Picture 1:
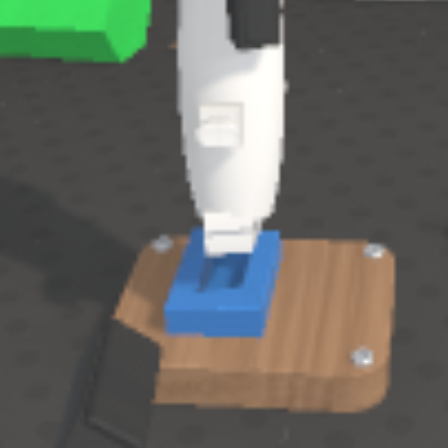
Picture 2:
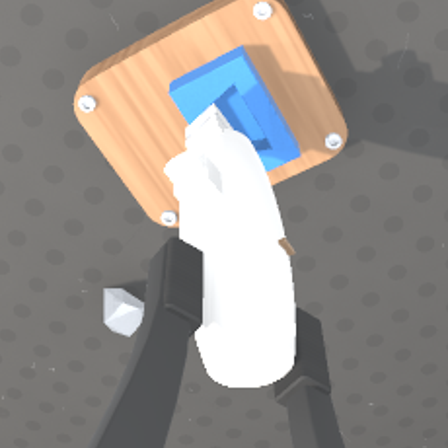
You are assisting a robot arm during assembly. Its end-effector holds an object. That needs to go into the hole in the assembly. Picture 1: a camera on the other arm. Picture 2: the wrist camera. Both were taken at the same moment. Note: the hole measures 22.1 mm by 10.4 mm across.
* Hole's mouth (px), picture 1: x=224, y=266
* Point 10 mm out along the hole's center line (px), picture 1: x=221, y=230
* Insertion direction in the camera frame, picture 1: [0.02, 0.74, 0.67]
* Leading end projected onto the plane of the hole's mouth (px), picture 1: x=238, y=275
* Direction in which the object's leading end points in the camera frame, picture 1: [0.00, 0.86, 0.51]
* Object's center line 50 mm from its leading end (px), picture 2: x=239, y=286
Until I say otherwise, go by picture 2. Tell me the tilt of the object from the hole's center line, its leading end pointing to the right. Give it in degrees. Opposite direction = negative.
-5
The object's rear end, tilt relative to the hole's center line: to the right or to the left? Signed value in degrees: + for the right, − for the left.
5
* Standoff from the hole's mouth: 9.8 mm
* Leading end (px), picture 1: x=235, y=239
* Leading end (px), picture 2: x=217, y=138
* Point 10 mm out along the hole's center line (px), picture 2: x=237, y=143
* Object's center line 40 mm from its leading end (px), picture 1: x=231, y=68
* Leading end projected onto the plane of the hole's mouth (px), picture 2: x=217, y=121
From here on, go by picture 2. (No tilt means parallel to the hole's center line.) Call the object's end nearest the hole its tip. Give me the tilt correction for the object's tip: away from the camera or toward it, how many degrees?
Away from the camera, 10°
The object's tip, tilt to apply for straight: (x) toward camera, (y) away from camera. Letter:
y
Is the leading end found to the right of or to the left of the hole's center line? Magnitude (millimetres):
Left, 5.0 mm
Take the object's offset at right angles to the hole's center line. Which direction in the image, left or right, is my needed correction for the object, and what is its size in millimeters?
Right, 5.0 mm
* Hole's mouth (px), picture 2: x=236, y=125
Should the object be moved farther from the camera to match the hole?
Yes
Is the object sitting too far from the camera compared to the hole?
No
